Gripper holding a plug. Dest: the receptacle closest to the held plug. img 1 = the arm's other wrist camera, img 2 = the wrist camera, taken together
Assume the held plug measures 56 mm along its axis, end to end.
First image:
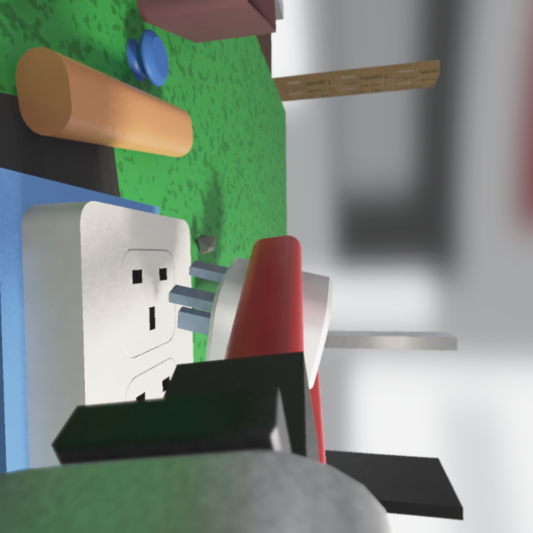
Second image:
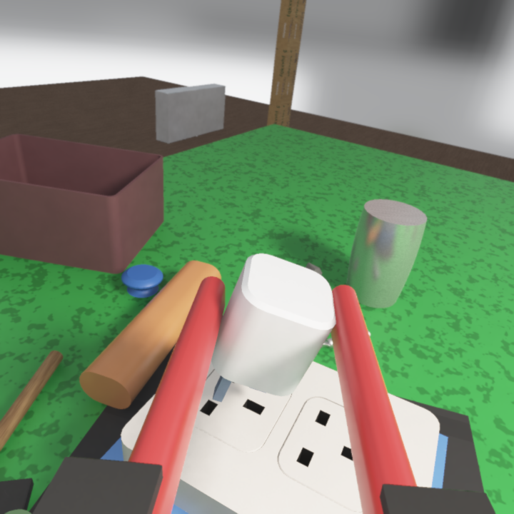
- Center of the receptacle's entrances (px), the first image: [151, 299]
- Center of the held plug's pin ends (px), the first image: [180, 300]
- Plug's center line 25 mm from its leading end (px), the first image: [242, 315]
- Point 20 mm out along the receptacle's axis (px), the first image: [199, 299]
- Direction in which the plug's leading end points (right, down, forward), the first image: [-0.97, -0.21, 0.09]
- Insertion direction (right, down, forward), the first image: [-0.98, 0.02, 0.20]
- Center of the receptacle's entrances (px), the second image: [239, 399]
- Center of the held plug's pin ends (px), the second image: [241, 382]
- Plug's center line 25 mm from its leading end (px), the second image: [261, 343]
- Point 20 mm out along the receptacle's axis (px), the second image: [243, 368]
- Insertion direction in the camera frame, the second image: [-0.10, 0.86, 0.51]
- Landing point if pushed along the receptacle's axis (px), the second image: [239, 401]
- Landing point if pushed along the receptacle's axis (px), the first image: [150, 300]
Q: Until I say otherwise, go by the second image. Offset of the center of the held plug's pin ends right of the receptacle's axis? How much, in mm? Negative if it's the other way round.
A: 0.1
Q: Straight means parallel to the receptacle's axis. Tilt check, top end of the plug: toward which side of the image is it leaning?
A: Right
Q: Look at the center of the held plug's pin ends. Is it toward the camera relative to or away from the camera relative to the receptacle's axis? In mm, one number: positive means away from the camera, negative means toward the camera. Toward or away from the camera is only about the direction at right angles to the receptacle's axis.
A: -0.9
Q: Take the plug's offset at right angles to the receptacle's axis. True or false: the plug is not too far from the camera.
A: True
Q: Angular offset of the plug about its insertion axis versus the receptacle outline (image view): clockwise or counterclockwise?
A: counterclockwise
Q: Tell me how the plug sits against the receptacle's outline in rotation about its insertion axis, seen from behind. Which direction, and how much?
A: Counterclockwise, 22.8 degrees
